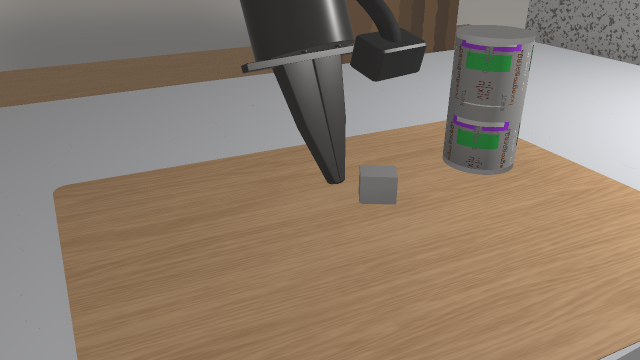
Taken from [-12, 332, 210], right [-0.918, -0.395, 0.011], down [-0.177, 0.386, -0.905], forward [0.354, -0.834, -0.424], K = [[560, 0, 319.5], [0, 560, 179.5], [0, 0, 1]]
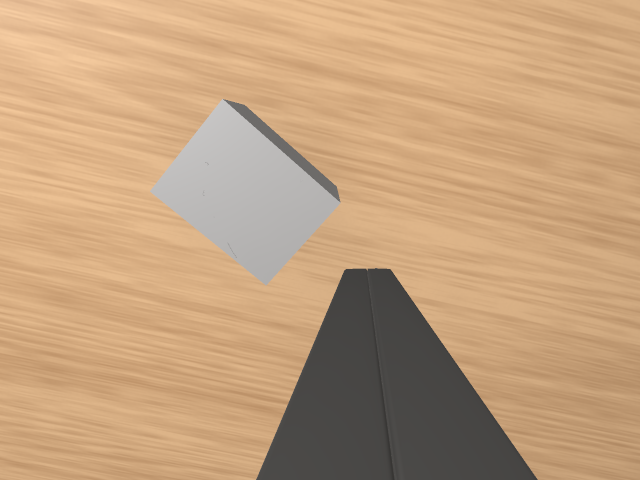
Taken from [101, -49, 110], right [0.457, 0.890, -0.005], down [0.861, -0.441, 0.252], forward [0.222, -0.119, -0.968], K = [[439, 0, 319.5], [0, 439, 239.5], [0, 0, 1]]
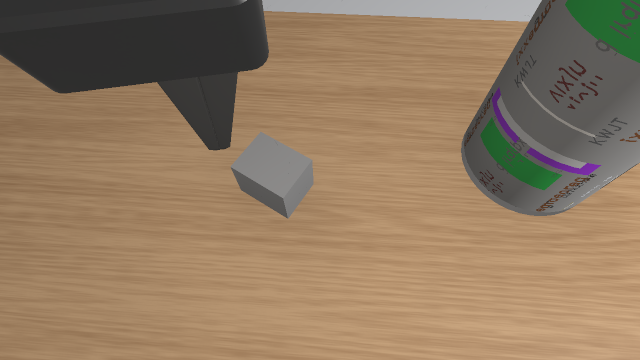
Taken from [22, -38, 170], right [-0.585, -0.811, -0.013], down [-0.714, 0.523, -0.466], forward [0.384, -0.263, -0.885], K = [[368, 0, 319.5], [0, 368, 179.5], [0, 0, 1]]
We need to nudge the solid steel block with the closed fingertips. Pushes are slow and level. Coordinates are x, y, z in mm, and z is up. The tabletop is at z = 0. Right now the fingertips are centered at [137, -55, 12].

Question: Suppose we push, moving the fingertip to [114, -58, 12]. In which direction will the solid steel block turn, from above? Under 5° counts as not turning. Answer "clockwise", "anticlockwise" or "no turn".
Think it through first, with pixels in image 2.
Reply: The push goes from [366, 281] to [311, 197].
In image 2, it goes mostly up.
The center of mass is at [254, 188].
The push's line passes right of the center of mass.
Pushing up, right of the center of mass, turns it counterclockwise.
Answer: anticlockwise
